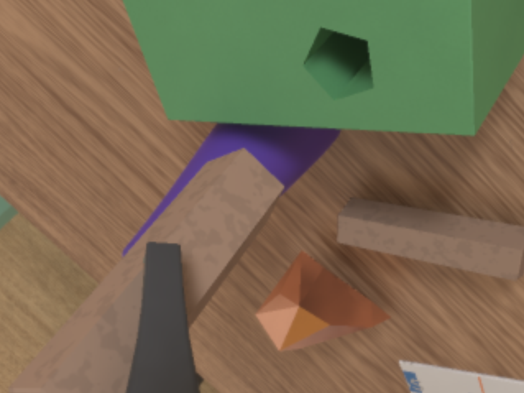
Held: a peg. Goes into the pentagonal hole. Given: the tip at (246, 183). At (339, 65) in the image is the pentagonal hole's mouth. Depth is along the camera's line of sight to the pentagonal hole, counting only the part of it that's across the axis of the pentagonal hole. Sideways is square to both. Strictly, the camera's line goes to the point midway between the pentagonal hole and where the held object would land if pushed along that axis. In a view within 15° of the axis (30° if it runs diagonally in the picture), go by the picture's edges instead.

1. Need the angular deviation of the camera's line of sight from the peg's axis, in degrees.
47°
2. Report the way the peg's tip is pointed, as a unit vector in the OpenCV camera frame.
[0.51, -0.68, 0.52]
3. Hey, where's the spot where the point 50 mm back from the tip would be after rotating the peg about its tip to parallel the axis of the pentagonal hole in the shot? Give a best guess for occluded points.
(93, 362)
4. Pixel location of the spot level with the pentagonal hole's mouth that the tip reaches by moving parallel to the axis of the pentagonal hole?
(344, 68)
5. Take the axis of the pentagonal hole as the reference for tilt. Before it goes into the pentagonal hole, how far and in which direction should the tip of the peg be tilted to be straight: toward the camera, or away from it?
3° toward the camera
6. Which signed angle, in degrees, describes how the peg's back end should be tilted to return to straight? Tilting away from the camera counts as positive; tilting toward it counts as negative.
+3°
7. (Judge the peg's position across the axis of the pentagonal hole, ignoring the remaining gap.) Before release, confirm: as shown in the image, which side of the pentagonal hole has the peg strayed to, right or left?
Right
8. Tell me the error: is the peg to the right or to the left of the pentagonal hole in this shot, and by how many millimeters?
To the right, 2 millimeters
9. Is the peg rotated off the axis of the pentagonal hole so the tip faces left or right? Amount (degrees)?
left, 1°
